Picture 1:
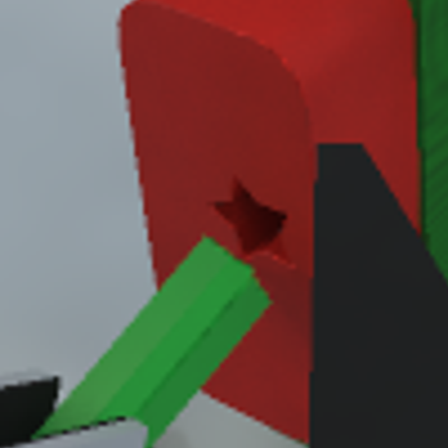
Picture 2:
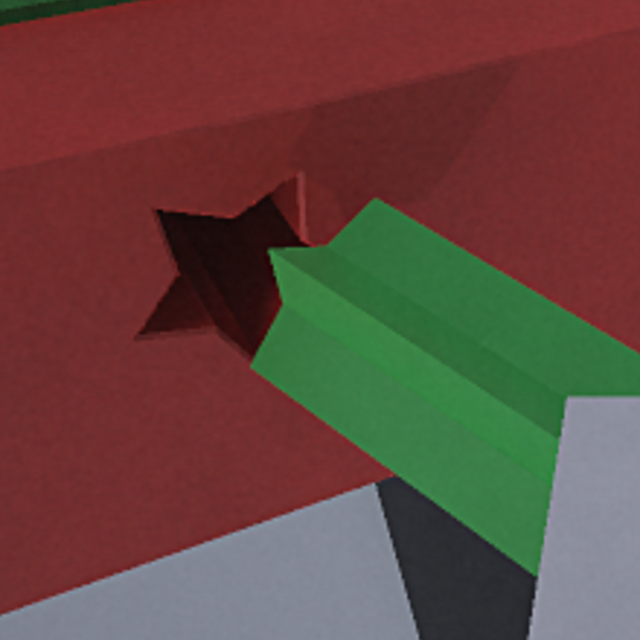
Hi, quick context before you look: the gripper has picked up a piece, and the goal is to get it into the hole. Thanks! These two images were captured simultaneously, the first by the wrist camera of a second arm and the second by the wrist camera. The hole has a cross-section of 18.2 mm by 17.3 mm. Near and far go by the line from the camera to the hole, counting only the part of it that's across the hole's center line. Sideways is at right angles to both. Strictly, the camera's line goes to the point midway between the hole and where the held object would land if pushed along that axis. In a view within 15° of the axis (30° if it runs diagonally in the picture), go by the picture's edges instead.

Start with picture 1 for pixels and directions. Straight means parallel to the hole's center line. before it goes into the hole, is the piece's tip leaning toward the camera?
yes
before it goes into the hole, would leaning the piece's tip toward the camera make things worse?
yes
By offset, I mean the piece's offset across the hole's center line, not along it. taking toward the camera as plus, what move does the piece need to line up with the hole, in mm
+3.9 mm
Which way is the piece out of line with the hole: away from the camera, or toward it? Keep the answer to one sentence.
It is out of line away from the camera.
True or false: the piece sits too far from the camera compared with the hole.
True
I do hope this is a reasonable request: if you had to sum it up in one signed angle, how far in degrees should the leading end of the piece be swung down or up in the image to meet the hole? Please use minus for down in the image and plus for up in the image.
-7.9°
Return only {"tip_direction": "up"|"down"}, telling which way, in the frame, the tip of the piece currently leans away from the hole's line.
{"tip_direction": "up"}
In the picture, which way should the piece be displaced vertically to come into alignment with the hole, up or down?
Up
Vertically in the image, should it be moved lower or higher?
Higher
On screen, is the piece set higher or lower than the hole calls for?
lower
